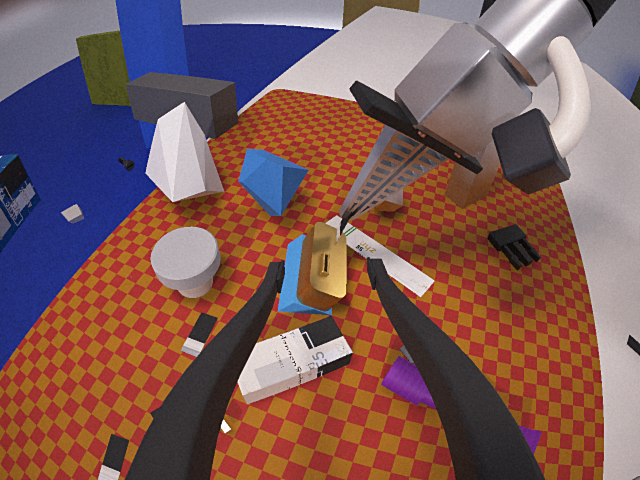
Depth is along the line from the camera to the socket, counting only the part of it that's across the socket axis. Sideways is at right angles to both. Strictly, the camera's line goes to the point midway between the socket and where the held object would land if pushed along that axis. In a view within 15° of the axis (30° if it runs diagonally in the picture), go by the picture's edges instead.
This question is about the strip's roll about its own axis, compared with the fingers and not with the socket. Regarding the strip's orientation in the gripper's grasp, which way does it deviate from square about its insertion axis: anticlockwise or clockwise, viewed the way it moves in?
Clockwise

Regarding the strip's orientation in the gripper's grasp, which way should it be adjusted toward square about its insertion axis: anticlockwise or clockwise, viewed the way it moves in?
Anticlockwise

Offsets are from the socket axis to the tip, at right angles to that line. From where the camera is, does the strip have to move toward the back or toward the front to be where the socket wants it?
front

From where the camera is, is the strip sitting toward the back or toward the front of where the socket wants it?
back

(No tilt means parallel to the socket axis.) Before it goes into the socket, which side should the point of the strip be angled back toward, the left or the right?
It should be angled back toward the left.

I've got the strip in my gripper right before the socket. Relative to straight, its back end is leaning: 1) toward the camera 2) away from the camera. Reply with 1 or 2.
1

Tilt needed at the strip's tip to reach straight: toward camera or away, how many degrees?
Toward, 6°
